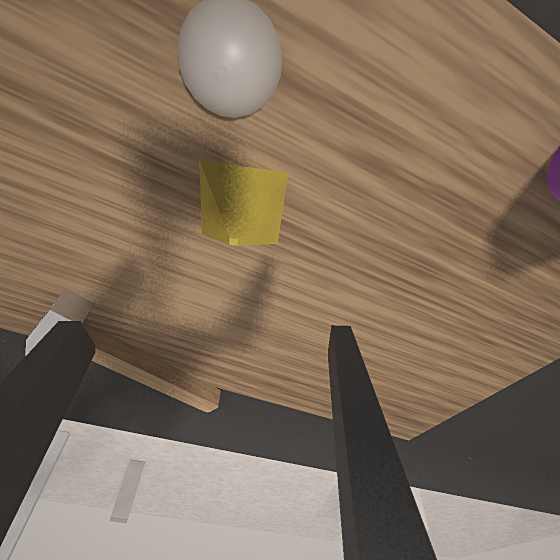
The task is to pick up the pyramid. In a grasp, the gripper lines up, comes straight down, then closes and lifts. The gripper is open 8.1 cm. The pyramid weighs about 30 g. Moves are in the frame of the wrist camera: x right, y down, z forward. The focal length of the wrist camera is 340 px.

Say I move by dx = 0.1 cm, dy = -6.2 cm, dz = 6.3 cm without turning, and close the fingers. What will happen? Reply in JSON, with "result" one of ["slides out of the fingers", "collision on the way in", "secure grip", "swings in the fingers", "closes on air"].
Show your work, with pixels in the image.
Open fingertips: (158, 196) and (314, 197)
Their height above the table: 2.2 cm
Way in: clear.
The fingers overlap it by 0.4 cm from their tips.
They meet a corner or a slope.
That's too steep for friction to hold.
Answer: {"result": "slides out of the fingers"}
